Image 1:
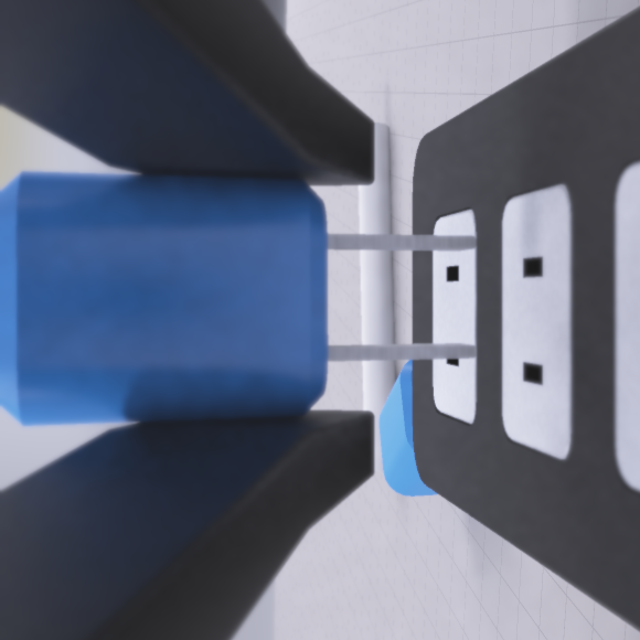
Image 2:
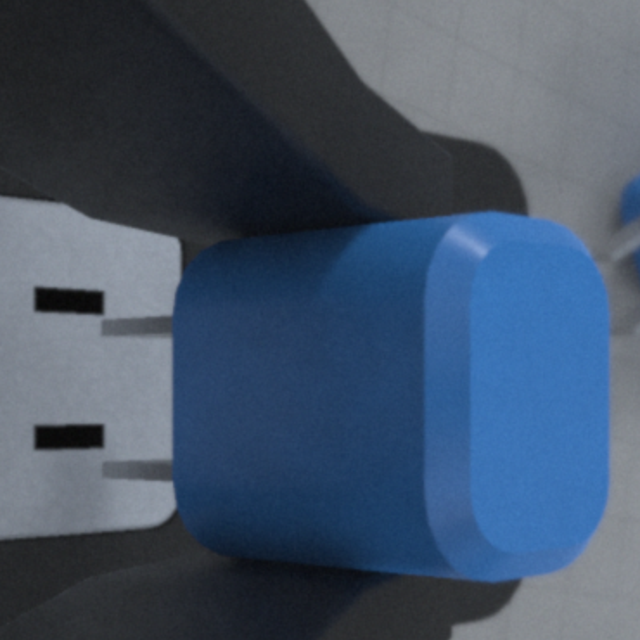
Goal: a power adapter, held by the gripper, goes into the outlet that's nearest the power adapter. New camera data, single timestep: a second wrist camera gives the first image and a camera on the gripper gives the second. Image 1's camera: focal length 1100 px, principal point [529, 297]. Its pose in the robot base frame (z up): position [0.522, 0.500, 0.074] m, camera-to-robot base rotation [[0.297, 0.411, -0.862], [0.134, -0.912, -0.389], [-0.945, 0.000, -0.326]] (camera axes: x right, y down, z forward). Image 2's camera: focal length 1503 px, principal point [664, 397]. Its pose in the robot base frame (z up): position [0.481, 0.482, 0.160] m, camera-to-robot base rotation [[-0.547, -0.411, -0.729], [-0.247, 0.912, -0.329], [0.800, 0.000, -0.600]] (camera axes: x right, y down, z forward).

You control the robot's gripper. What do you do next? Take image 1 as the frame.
Move the power adapter 2.8 mm toward the bottom of the picture and 1.4 mm to the near side. Then push it straight in.
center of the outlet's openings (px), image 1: [532, 320]
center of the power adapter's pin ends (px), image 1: [469, 297]
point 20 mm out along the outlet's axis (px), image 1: [366, 321]
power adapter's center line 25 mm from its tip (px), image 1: [253, 297]
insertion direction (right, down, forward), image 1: [0.95, 0.00, 0.33]
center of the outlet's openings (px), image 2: [69, 369]
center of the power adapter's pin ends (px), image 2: [130, 398]
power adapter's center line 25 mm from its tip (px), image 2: [310, 397]
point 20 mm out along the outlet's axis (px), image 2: [201, 366]
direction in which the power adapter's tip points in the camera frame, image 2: [-0.80, 0.00, 0.60]
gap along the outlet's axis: 7.4 mm
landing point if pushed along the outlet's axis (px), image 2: [84, 398]
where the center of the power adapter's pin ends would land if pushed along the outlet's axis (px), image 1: [528, 297]
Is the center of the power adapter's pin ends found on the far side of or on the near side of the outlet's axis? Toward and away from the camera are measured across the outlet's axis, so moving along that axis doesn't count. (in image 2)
far side
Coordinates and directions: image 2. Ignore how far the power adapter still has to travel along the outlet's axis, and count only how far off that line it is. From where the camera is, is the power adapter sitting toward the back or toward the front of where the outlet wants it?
back
